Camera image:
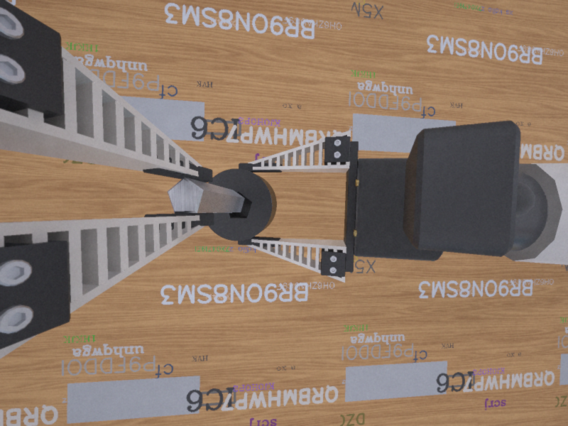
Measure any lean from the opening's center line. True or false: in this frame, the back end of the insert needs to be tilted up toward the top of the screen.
False
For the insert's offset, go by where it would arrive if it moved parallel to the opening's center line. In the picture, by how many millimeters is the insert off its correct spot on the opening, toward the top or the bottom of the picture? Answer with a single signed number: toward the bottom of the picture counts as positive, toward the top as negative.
-2.9 mm
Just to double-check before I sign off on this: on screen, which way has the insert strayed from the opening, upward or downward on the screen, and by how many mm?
Upward, 2.9 mm
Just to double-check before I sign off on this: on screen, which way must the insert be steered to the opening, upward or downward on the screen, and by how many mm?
Downward, 2.9 mm
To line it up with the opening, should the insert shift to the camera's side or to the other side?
the camera's side
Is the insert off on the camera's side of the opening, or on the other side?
the other side
